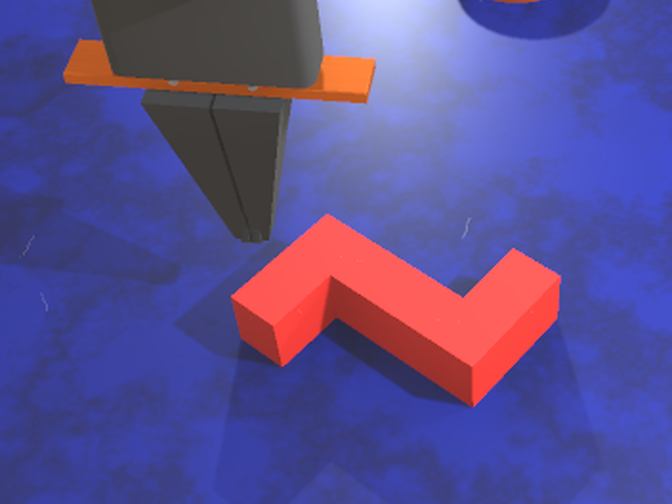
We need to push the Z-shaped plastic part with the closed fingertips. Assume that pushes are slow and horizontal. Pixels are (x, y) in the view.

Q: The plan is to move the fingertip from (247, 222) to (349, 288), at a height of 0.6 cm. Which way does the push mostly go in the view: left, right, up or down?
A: right

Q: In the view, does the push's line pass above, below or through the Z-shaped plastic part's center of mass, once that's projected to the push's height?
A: Through it

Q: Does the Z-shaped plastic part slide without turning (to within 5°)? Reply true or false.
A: true
